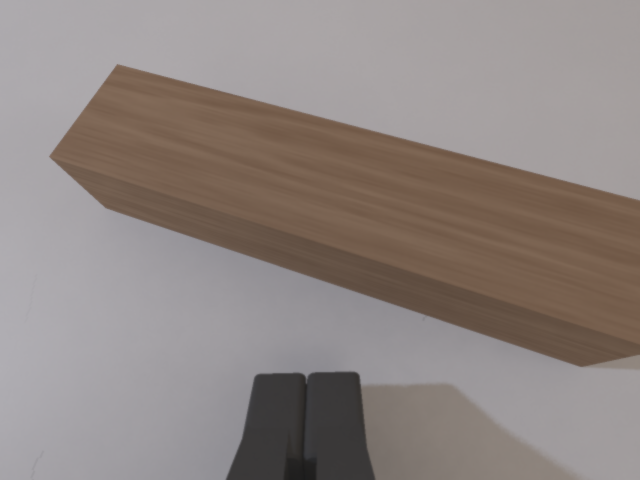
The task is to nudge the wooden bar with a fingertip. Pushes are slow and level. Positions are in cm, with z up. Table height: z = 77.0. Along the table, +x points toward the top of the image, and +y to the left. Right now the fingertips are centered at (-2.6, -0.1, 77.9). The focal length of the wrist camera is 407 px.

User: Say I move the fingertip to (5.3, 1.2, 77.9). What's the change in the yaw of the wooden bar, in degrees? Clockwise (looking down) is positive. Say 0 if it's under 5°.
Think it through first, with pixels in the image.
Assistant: The push goes from (309, 403) to (268, 115).
In the image, it goes mostly up.
The center of mass is at (337, 207). Projected to the push's height, it's at (337, 215).
The push's line passes left of the center of mass.
Pushing up, left of the center of mass, turns it clockwise.
Answer: 24

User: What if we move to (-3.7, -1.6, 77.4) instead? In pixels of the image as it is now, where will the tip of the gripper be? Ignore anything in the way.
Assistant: (379, 459)

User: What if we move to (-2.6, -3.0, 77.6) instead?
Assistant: (443, 403)

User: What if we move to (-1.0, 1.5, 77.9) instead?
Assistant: (240, 331)
